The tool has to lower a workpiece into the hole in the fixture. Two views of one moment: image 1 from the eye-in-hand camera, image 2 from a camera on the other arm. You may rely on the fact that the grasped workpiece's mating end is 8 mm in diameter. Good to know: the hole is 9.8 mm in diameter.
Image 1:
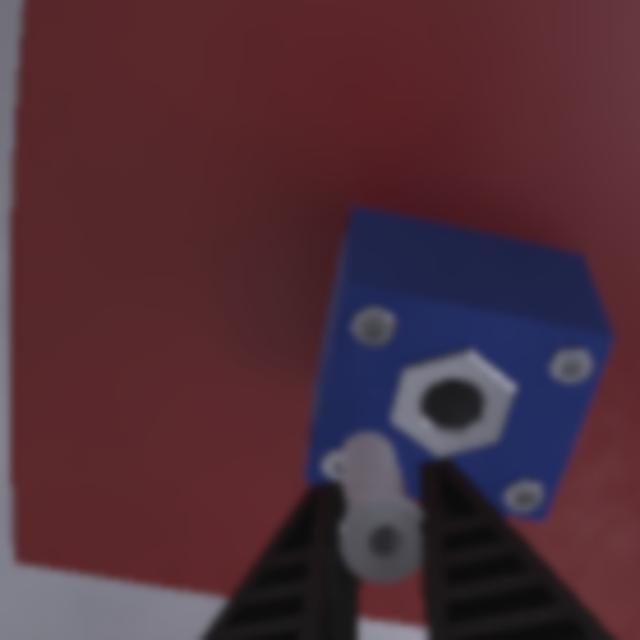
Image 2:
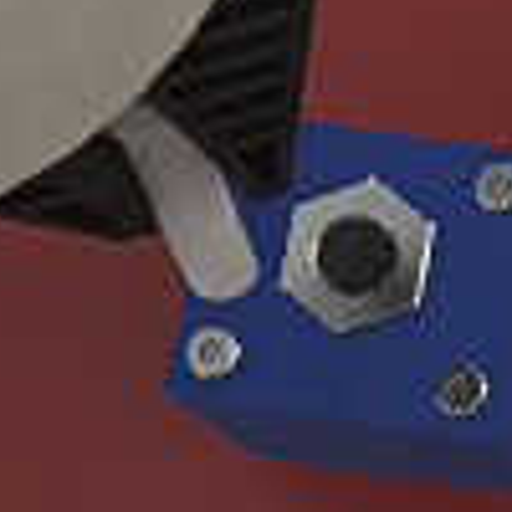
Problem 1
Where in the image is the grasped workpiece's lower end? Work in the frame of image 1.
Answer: (367, 458)
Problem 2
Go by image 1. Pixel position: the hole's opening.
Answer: (453, 406)
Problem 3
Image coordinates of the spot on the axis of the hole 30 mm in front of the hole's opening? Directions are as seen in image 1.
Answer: (464, 533)
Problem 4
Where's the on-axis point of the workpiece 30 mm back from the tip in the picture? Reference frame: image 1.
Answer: (384, 537)
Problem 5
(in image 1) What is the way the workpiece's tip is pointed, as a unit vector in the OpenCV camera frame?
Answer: [-0.09, -0.39, 0.91]
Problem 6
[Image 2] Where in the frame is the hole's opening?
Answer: (355, 254)
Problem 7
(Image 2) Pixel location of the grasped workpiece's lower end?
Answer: (222, 271)
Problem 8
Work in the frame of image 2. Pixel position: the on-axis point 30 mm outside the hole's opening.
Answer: (266, 158)
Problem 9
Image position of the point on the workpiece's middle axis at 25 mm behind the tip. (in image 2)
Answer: (159, 129)
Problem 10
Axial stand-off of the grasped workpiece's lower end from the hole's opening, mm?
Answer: 8 mm
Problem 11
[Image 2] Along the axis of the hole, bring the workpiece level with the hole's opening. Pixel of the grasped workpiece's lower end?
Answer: (247, 293)
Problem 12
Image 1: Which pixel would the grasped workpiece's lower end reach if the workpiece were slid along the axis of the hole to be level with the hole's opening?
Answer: (368, 428)
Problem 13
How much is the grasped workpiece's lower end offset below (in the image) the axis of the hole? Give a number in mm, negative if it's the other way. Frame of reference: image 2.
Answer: 5
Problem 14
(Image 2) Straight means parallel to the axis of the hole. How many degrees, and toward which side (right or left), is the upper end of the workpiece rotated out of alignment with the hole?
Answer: 4.1° to the right
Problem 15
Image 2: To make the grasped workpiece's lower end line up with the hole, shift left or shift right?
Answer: Right
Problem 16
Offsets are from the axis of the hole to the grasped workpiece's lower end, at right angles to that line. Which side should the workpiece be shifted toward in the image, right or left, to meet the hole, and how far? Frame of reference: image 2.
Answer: Right, 13 mm
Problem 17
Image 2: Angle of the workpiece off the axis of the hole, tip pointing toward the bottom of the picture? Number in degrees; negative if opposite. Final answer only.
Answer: 17.4
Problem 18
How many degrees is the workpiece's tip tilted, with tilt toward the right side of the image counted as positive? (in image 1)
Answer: -5.8°
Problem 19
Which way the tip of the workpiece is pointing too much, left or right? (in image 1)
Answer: It points too much to the left.
